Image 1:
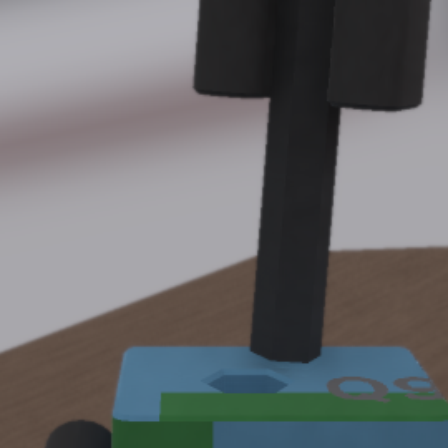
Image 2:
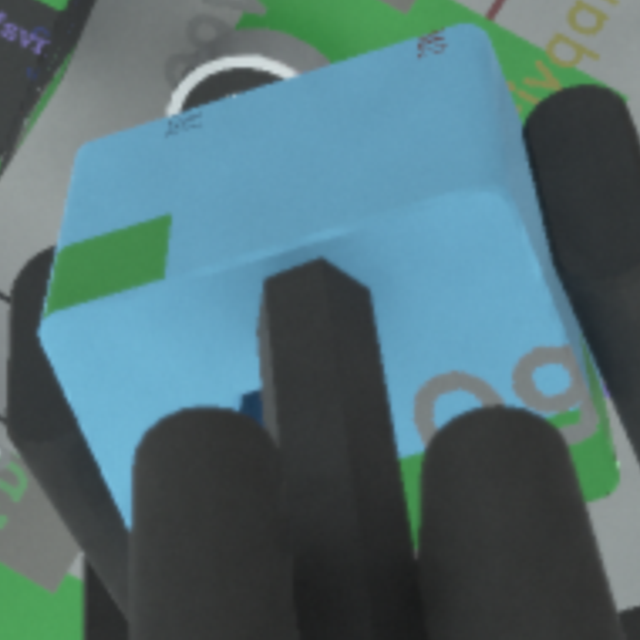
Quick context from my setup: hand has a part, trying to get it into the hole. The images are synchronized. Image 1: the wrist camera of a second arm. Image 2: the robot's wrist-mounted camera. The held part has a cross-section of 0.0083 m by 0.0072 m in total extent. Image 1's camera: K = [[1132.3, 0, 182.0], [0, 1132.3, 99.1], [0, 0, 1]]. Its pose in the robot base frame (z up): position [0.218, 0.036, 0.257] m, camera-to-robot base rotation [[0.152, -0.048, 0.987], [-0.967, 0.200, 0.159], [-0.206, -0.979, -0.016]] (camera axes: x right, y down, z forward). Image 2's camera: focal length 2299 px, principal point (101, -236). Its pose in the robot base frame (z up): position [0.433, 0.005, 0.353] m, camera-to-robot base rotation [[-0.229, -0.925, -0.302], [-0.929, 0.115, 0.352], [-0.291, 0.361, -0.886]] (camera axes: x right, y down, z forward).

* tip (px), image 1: (285, 353)
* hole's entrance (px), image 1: (247, 380)
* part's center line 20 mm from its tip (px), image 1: (299, 182)
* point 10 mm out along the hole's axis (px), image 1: (247, 288)
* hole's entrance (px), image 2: (293, 436)
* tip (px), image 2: (313, 310)
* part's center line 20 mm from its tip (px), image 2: (335, 490)
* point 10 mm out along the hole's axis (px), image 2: (291, 528)
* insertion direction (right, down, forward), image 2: [0.09, -0.33, 0.94]
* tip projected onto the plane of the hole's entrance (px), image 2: (313, 306)
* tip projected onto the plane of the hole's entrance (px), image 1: (285, 357)
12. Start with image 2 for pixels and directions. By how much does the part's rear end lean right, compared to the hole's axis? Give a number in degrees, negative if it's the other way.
+4
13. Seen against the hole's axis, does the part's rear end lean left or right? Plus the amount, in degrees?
4° right
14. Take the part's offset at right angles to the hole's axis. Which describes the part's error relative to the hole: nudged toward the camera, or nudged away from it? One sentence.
It's nudged toward the camera.
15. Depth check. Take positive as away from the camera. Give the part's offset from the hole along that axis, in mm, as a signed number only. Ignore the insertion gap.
-10
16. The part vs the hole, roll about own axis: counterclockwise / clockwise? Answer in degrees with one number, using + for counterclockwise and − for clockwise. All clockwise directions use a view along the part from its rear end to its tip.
+2
